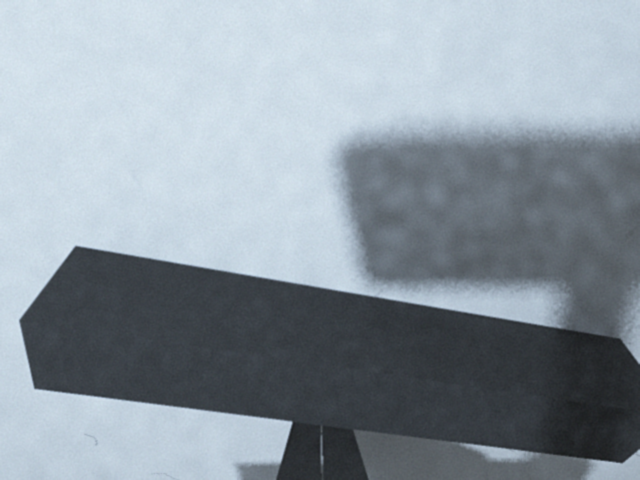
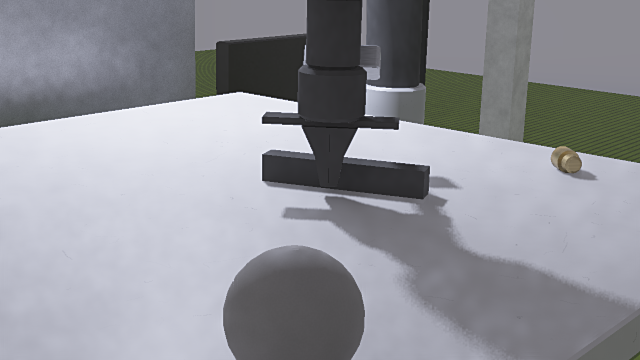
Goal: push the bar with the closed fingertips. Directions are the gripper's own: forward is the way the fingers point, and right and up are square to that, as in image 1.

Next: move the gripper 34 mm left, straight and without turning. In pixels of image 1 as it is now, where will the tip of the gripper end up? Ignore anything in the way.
(205, 418)

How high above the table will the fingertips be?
8 mm

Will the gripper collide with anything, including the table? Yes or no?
No
